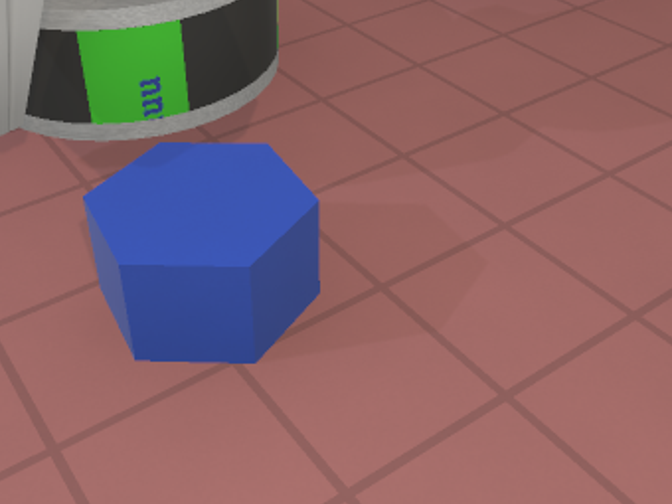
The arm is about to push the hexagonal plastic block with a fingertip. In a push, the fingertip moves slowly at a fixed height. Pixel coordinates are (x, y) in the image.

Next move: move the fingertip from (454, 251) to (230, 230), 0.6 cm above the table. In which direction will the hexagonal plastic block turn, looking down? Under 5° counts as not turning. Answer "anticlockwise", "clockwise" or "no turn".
anticlockwise
